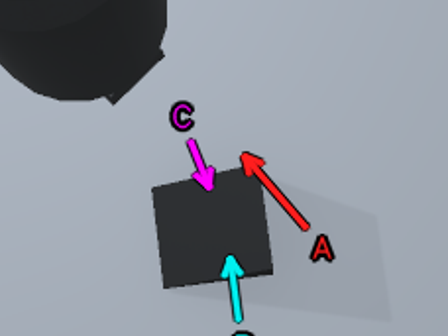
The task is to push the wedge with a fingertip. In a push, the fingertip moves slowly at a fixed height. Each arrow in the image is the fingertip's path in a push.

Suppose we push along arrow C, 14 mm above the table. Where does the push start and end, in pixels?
From [191, 142] to [208, 186]

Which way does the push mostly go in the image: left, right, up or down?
down

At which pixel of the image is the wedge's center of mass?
[226, 226]

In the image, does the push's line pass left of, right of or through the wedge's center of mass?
Through it

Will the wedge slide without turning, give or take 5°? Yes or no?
Yes
